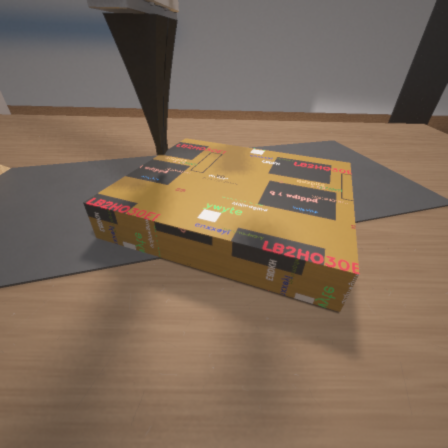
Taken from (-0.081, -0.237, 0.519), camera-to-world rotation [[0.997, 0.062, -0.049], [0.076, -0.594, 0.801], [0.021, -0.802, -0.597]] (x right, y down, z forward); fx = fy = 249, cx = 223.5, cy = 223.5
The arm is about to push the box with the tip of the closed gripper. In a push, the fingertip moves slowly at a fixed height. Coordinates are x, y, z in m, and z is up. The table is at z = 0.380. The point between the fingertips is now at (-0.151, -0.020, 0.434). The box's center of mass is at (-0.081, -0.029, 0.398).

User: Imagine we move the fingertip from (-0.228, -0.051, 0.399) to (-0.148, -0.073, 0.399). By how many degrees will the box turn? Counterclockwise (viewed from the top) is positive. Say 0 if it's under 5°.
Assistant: 14
